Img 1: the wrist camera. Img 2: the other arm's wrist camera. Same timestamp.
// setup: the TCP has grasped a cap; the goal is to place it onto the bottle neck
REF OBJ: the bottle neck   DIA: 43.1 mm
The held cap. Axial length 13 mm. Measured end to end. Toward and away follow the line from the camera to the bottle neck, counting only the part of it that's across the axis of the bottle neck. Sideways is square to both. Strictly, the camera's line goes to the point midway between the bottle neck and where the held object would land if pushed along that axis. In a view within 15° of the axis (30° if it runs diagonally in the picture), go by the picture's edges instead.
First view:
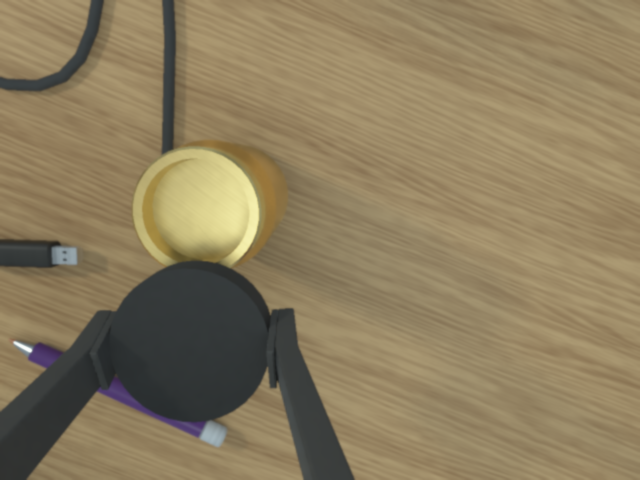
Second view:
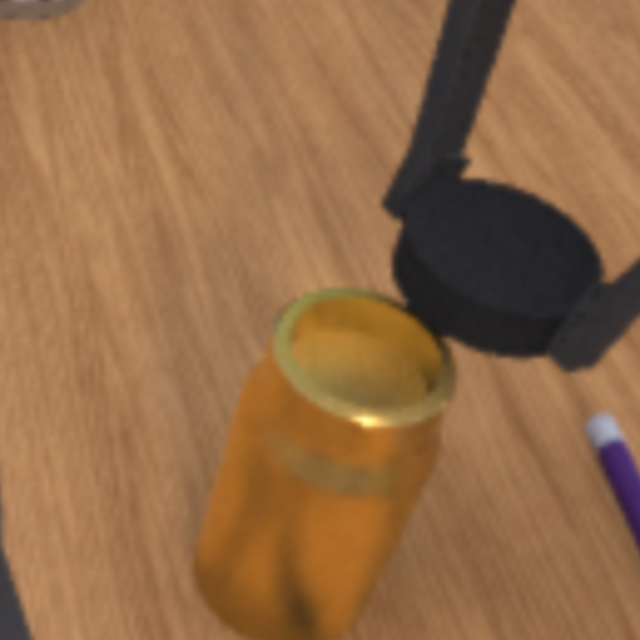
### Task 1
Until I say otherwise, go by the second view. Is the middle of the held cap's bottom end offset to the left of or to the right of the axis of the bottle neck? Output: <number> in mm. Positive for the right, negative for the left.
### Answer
+20.6

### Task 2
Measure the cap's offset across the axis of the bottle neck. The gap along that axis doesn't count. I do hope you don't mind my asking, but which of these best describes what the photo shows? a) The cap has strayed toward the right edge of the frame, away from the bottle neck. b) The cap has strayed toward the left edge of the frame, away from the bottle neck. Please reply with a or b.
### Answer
a

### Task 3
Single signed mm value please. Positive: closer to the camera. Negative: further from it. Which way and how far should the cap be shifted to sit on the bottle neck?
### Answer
34.1
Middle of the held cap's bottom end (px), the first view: (199, 333)
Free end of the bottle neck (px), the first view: (195, 212)
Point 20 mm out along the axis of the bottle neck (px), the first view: (179, 219)
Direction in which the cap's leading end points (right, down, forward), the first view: [0.01, -0.15, 0.99]
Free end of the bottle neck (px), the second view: (367, 350)
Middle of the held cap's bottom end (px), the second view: (488, 286)
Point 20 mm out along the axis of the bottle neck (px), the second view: (391, 283)
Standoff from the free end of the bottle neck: 3.5 mm
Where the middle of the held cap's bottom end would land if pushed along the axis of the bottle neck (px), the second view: (484, 296)
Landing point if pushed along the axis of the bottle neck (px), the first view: (202, 329)
